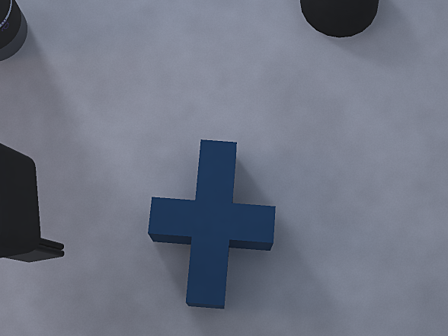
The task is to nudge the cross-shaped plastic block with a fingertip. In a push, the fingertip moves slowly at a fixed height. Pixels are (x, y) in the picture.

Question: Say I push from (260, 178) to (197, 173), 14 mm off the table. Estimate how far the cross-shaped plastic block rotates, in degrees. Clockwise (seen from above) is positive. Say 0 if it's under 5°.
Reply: -40
